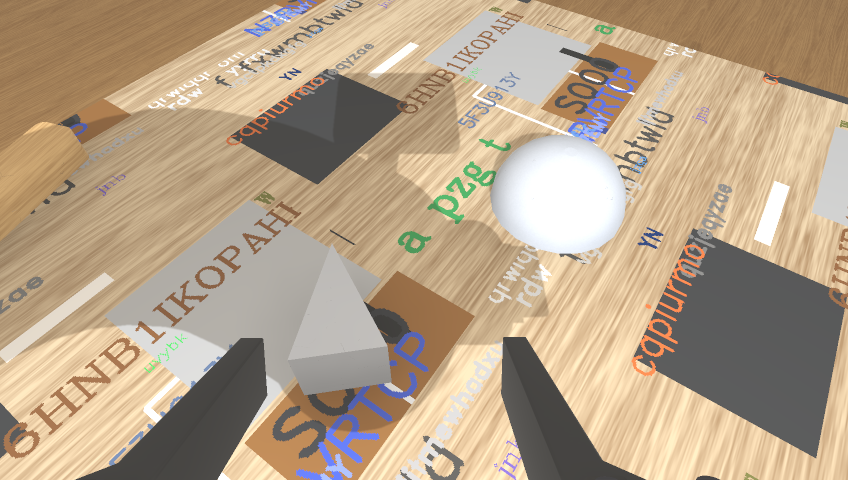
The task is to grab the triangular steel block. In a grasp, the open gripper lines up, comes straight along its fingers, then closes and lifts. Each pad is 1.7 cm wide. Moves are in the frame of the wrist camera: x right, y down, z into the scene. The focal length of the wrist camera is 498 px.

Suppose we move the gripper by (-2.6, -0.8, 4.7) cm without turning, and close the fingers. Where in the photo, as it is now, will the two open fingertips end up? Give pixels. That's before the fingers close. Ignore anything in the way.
(237, 313) and (413, 312)

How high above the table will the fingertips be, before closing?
1.8 cm

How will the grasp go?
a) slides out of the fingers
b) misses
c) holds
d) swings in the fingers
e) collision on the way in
c

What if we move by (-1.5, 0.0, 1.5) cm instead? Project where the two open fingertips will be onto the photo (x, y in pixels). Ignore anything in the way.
(231, 355) and (444, 354)

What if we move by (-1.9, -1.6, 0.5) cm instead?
(202, 307) and (431, 307)

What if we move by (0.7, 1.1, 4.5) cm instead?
(324, 364) and (501, 363)
